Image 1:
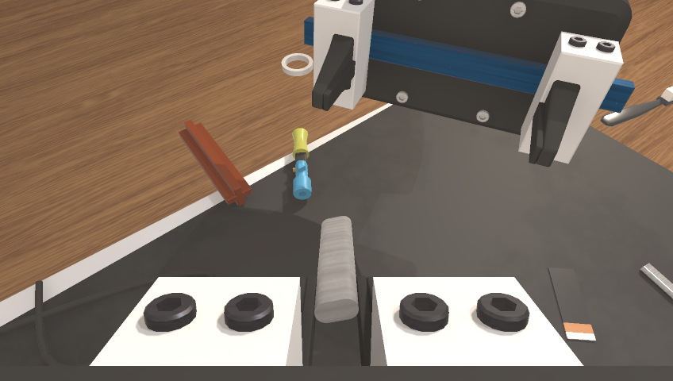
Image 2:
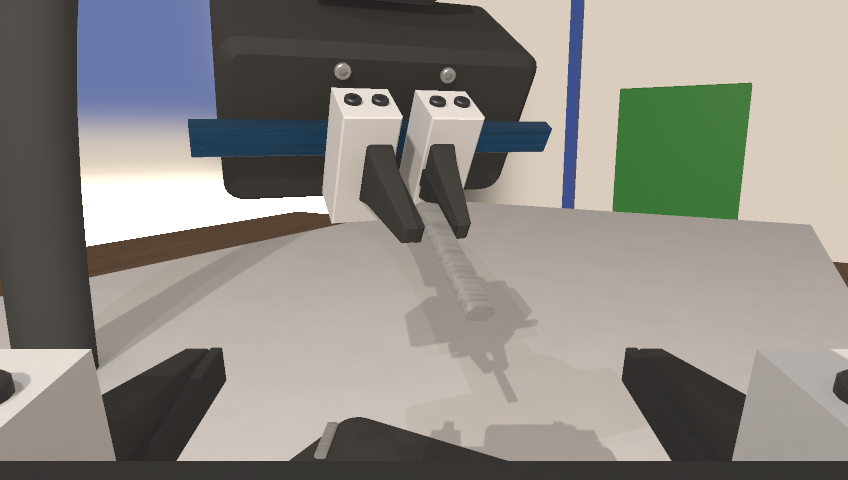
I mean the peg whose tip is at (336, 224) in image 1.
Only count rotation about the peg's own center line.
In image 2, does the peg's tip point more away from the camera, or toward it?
Toward
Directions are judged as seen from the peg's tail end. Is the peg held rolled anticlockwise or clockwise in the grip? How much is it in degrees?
12° anticlockwise
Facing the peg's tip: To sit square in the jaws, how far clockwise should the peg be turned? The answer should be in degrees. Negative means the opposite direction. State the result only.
-12
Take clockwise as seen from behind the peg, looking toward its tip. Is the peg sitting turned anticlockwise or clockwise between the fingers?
Anticlockwise
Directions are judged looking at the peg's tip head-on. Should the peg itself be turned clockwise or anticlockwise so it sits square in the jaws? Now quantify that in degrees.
12° anticlockwise
